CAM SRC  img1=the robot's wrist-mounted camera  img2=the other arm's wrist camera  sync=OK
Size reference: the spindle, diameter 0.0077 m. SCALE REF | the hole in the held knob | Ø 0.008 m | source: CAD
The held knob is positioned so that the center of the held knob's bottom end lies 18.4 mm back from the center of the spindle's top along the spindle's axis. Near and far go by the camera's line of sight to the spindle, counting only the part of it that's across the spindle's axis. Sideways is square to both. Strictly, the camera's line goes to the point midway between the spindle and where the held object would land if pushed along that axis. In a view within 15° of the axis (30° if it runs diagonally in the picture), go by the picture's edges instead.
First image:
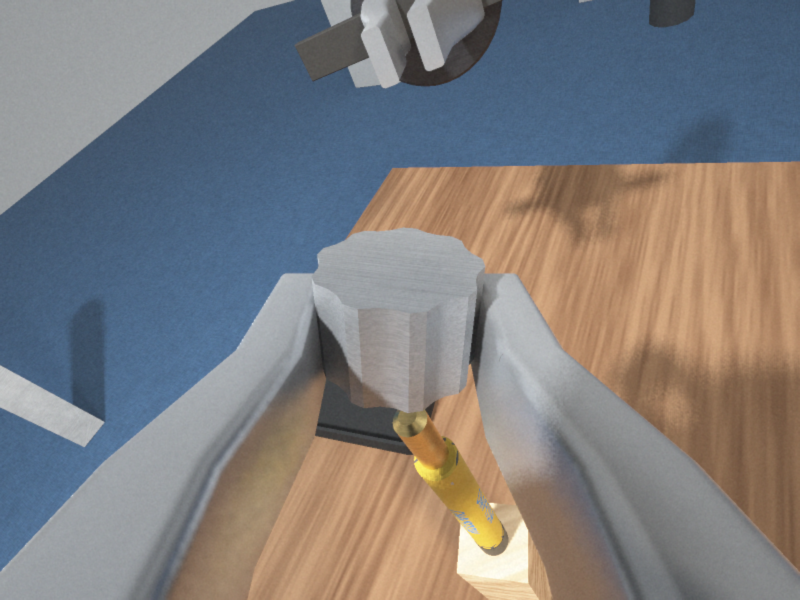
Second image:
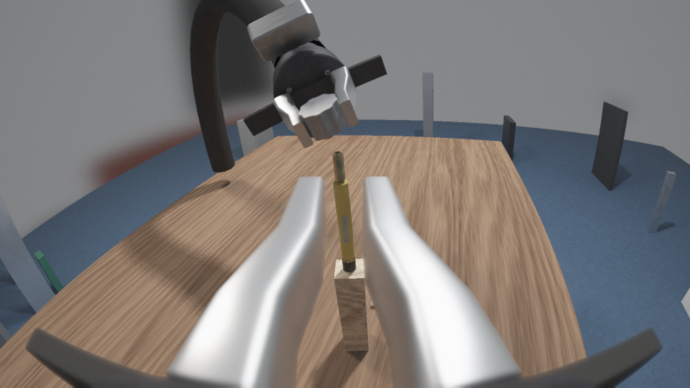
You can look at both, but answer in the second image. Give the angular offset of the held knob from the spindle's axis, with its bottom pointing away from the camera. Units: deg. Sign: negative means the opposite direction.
17

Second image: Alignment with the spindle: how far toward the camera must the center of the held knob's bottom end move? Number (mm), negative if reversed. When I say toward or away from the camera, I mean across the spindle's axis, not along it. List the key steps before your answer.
The second image: bottom at (328, 128), spindle at (337, 152)
The first image: bottom at (398, 357), spindle at (407, 416)
Let g be the gap along the axis, d the offset away from the second image's camera, and s the offset to the right in the second image
s ≈ -4.2 mm
In the second image it looks 16.7 mm out along the axis: 0.95 g + 0.32 d = 16.7
In the first image it looks 9.2 mm out along the axis: 0.52 g - 0.71 d + 0.48 s = 9.2
Solving: g = 18.4 mm, d = -2.3 mm
Answer: -2.3

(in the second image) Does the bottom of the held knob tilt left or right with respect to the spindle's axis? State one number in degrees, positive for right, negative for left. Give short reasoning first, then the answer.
Bottom at (328, 128)
10 mm back along its center line: (323, 116)
If it were straight, that would be at (327, 113)
The difference has a component of 4.4 px left
At about 1.53 px/mm, that's 4.4 / 1.53 = 2.9 mm
Its tail end leans asin(2.9 / 10) = 17° that way, so its bottom points right
Answer: 17
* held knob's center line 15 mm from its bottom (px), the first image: (398, 286)
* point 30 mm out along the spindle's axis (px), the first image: (350, 334)
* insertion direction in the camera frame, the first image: [0.32, 0.62, 0.71]
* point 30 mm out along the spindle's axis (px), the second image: (333, 110)
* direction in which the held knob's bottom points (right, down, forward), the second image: [0.35, 0.66, 0.67]
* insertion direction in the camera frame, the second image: [0.09, 0.89, 0.45]
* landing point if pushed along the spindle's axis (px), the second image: (331, 153)
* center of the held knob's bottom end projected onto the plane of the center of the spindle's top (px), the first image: (426, 404)
